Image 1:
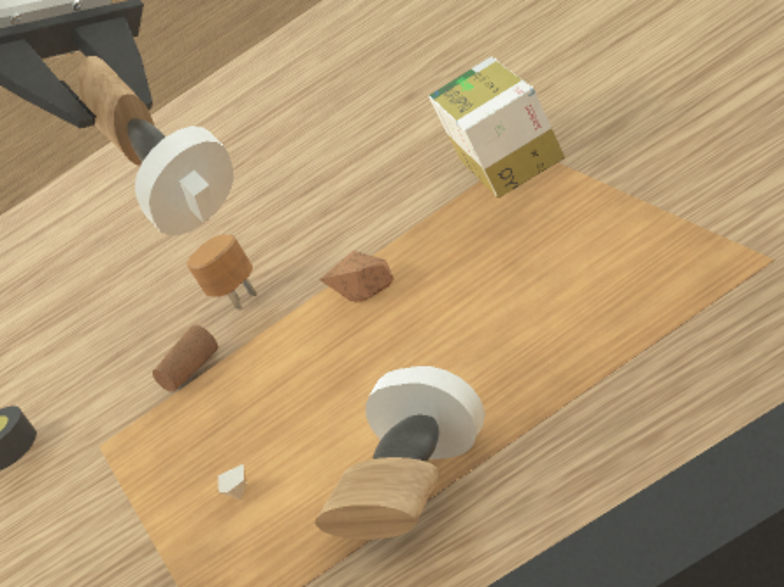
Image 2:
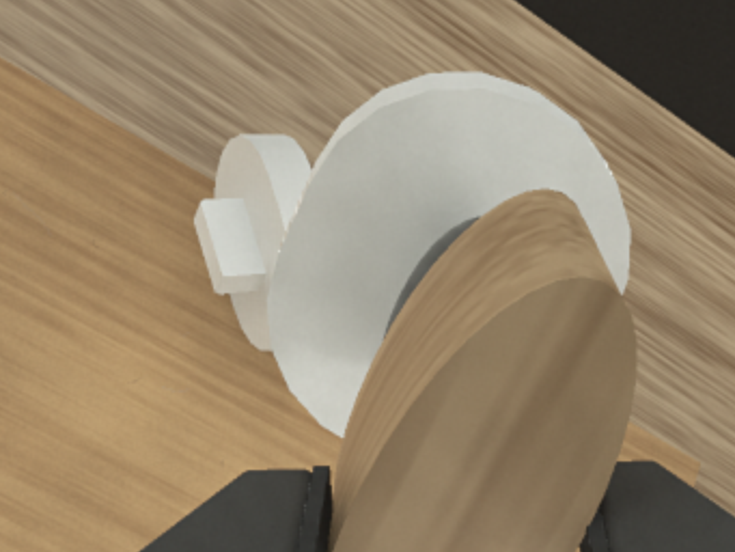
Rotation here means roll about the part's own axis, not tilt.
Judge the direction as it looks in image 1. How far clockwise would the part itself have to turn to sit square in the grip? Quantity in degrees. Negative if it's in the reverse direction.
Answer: 27

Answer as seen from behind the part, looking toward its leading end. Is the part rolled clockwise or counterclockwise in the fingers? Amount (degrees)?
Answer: 27° clockwise

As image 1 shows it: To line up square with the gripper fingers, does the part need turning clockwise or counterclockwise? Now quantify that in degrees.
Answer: 27° clockwise

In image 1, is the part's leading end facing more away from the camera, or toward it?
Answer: toward

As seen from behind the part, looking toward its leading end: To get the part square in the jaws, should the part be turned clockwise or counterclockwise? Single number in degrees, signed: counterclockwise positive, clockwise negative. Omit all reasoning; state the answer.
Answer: 27
